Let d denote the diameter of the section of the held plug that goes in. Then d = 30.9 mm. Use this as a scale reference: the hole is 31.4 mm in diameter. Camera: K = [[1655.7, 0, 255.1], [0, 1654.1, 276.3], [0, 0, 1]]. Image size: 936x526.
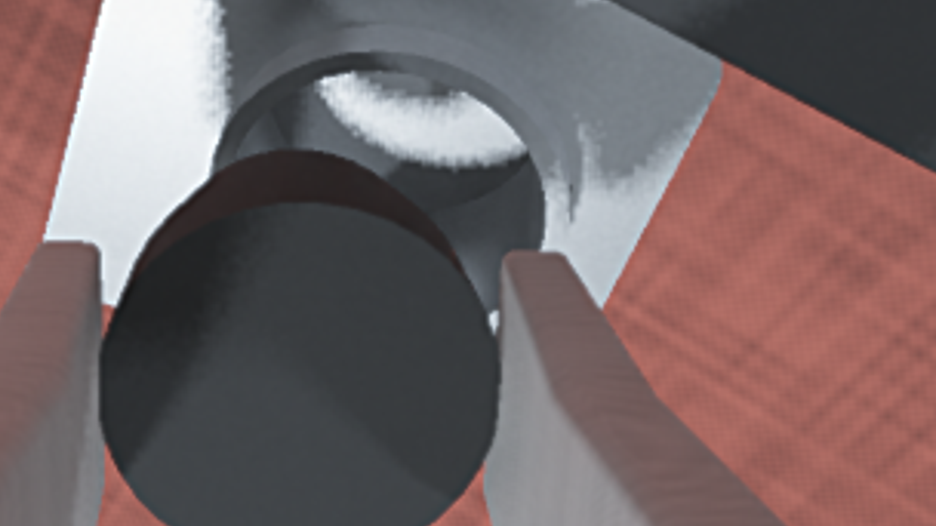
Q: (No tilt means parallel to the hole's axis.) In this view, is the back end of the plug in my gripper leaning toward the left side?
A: No
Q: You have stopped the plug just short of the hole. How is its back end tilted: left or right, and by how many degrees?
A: Right, 7°
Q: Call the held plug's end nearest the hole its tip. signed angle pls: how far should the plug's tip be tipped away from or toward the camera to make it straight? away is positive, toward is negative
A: -15°
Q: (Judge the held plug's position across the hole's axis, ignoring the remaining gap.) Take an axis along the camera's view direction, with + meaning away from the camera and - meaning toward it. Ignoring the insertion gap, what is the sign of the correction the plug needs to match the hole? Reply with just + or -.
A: -
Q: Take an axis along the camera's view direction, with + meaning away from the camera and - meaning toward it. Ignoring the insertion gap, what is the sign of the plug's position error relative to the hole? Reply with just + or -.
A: +
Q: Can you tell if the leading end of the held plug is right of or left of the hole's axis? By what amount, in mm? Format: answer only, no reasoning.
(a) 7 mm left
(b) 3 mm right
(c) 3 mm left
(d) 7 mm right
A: a
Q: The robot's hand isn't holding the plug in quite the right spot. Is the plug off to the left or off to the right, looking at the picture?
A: It's off to the left.
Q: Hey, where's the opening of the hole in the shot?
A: [384, 214]
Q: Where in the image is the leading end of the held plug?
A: [294, 277]
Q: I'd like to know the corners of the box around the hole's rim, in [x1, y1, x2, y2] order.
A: [228, 71, 546, 341]
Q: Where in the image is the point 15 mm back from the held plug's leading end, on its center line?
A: [297, 343]
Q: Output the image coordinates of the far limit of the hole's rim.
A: [354, 336]
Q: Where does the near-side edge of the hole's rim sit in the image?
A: [418, 76]
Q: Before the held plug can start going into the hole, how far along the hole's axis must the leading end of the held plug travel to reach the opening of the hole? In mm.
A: 10 mm
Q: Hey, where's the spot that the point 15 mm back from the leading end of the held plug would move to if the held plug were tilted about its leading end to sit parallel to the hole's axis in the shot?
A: [268, 375]
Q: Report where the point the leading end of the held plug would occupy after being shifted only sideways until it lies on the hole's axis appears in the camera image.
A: [373, 271]
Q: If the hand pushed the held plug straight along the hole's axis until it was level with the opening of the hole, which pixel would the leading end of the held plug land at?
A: [309, 219]
